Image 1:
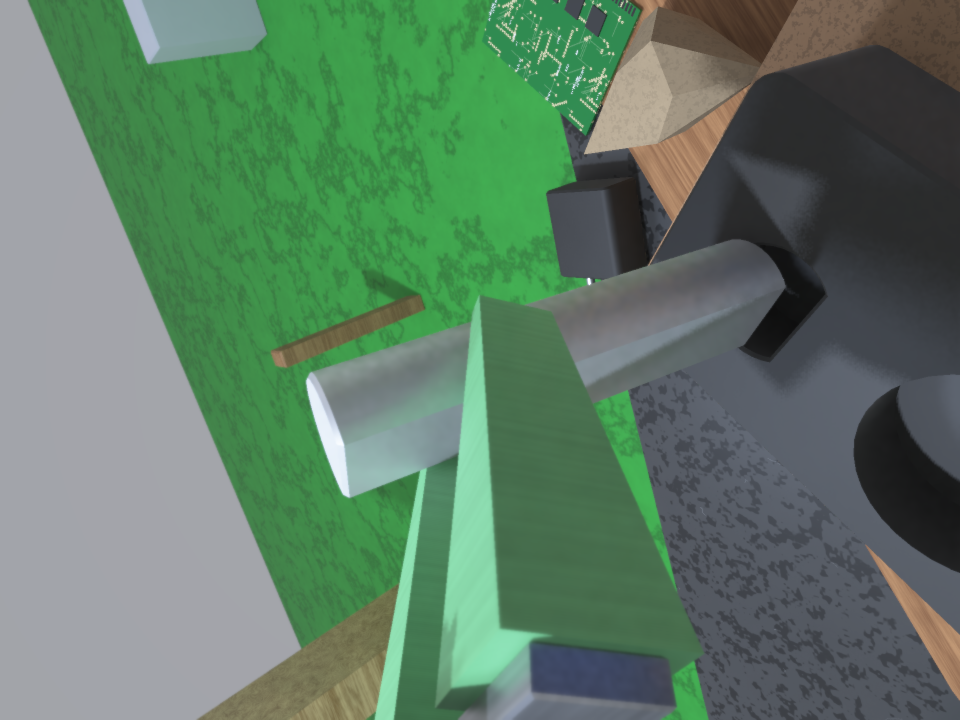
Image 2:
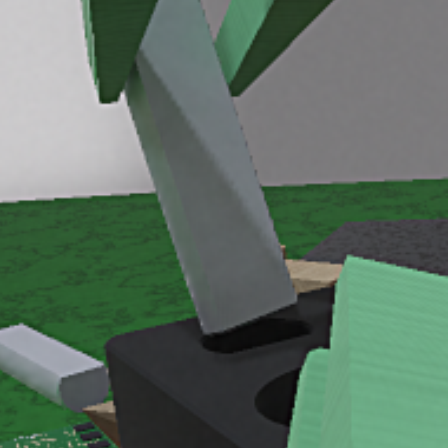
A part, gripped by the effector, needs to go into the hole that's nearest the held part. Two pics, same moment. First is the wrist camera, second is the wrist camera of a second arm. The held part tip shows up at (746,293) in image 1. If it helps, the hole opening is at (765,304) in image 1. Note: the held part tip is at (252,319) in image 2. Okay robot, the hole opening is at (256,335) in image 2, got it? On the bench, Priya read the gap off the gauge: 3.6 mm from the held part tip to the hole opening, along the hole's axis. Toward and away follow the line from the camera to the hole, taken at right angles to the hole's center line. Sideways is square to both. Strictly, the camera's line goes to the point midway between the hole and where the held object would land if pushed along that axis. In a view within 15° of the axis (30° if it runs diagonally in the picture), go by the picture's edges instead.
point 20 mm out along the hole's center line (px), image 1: (724,330)
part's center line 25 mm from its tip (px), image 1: (672,319)
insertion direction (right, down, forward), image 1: [0.75, -0.37, 0.54]
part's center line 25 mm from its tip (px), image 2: (225,240)
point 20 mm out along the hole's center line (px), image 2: (249,270)
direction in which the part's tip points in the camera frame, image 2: [0.30, 0.94, 0.15]
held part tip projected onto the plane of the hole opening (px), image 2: (253,331)
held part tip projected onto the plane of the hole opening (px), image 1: (753,288)
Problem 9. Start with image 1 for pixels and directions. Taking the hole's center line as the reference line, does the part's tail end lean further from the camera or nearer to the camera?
further
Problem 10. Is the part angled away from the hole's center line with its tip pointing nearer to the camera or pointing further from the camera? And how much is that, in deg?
11° nearer
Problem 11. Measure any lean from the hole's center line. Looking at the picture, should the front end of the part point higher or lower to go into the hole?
higher
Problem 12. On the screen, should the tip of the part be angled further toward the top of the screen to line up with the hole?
Yes
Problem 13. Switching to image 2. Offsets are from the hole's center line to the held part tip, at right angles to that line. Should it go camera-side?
Yes.
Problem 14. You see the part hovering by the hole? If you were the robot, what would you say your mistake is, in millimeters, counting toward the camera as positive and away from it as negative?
-5.2 mm
